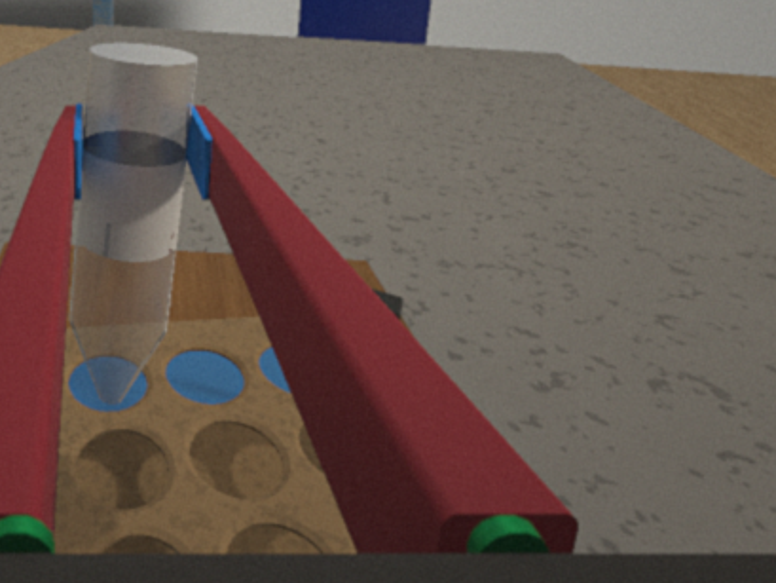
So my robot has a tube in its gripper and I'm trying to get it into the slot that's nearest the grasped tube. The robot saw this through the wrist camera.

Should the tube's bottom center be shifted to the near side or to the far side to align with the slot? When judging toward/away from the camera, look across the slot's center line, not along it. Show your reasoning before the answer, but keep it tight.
Bottom at [110, 395], slot at [121, 463]
Gap along the axis ≈ 28.7 mm
Pushed straight in, it lands at [110, 475]
Its miss has a component of 13.1 px to the near side
Scale that way ≈ 2.81 px/mm
Offset = 13.1 / 2.81 = 4.7 mm
=> far side
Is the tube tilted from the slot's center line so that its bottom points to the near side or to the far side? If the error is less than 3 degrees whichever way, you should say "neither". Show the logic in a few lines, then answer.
Bottom at [110, 395]
50 mm back along its center line: [125, 240]
If it were straight, that would be at [112, 241]
The difference has a component of 2.0 px to the far side
At about 1.82 px/mm, that's 2.0 / 1.82 = 1.1 mm
Its upper end leans asin(1.1 / 50) = 1° that way, so its bottom points to the near side
=> neither
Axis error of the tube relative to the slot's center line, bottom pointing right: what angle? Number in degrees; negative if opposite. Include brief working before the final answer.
Bottom at [110, 395]
50 mm back along its center line: [125, 240]
If it were straight, that would be at [112, 241]
The difference has a component of 13.4 px right
At about 3.61 px/mm, that's 13.4 / 3.61 = 3.7 mm
Its upper end leans asin(3.7 / 50) = 4° that way, so its bottom points left
=> -4
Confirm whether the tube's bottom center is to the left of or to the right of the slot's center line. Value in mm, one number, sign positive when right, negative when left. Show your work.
Bottom at [110, 395], slot at [121, 463]
Gap along the axis ≈ 28.7 mm
Pushed straight in, it lands at [110, 475]
Its miss has a component of 11.6 px left
Scale that way ≈ 3.24 px/mm
Offset = 11.6 / 3.24 = 3.6 mm
=> -3.6
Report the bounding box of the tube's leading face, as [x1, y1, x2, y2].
[99, 387, 122, 404]
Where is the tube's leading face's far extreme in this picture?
[110, 387]
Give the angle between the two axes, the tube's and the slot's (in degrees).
4 degrees
